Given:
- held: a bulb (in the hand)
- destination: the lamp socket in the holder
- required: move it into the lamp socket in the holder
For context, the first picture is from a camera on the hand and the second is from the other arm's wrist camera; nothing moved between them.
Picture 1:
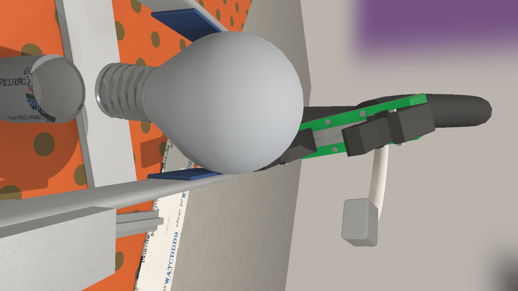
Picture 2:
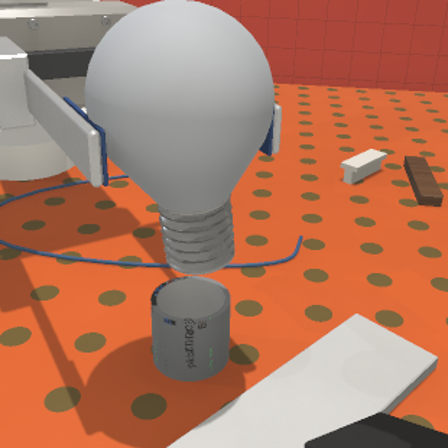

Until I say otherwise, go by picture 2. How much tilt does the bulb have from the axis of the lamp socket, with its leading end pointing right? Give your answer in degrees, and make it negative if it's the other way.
6
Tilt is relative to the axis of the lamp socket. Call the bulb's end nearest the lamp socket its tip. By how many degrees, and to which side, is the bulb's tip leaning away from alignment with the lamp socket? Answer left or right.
6 degrees, right
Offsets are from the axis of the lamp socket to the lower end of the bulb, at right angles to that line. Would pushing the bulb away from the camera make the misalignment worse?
No
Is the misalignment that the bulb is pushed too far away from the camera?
No
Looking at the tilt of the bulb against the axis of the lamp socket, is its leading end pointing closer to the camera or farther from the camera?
farther
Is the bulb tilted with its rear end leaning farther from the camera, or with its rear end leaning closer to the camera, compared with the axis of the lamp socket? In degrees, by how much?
closer, 3°
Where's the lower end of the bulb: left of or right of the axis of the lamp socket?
right
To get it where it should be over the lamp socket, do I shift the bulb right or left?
left
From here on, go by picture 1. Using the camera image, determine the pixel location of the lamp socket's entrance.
[59, 89]
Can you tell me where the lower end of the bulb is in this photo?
[113, 90]
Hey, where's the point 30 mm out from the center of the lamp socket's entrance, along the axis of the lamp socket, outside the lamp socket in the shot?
[114, 87]
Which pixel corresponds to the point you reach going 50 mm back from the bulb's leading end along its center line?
[211, 101]
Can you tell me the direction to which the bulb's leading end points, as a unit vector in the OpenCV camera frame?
[-0.95, -0.14, 0.27]
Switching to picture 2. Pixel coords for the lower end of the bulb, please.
[201, 255]
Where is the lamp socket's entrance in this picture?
[190, 297]
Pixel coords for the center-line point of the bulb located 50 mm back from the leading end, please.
[185, 127]
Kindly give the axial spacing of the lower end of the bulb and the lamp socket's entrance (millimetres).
23 mm
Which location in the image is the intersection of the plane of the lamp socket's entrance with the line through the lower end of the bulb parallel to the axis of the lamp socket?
[200, 308]
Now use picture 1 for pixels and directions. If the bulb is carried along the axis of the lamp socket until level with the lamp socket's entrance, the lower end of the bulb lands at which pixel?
[73, 91]
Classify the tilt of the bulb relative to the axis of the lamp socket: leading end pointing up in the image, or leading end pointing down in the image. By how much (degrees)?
up, 7°
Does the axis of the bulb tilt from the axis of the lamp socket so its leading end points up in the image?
yes
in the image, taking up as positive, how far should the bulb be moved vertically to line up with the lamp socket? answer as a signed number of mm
+1 mm
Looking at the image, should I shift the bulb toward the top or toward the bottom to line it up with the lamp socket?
Shift it toward the top of the image.
